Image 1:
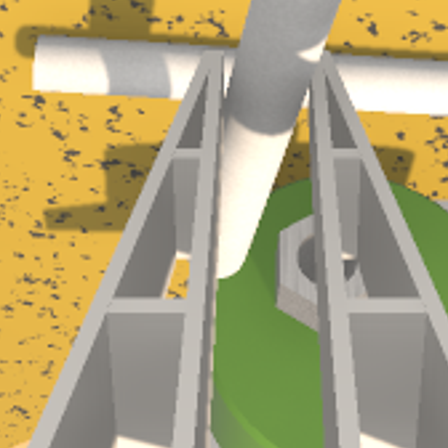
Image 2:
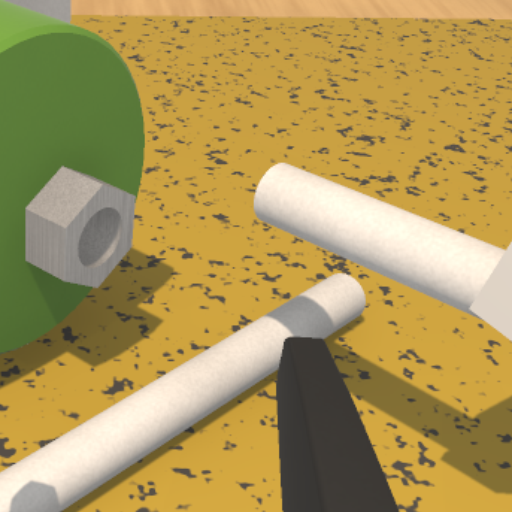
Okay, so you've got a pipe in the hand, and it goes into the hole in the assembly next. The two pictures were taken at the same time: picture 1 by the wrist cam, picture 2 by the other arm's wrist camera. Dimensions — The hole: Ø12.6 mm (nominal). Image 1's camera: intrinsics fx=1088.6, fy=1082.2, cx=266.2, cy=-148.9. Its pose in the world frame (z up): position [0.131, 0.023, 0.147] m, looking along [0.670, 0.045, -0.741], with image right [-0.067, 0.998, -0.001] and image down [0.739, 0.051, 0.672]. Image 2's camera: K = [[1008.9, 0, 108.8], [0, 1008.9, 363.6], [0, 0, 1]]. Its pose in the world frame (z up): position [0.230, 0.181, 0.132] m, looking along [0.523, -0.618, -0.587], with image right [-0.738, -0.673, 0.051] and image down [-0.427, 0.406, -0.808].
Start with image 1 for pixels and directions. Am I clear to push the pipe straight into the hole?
No. Tilt the pipe's tail end 7° left, pivoting on its leading end. Move the pipe 2.20 cm right and 1.38 cm farther from the camera. Then slide it straight in.
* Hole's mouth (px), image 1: (327, 258)
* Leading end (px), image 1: (215, 247)
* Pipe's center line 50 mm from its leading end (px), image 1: (261, 106)
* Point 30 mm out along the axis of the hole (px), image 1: (343, 182)
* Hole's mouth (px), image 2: (100, 238)
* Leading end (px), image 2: (274, 192)
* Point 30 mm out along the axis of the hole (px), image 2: (222, 298)
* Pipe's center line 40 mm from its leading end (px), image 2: (456, 269)
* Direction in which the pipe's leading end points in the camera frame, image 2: [-0.66, -0.43, 0.61]
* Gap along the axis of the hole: 2.29 cm
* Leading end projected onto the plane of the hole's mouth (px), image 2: (181, 154)
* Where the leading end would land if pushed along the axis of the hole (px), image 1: (211, 303)
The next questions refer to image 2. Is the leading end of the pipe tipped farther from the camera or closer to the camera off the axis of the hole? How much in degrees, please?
Farther, 7°
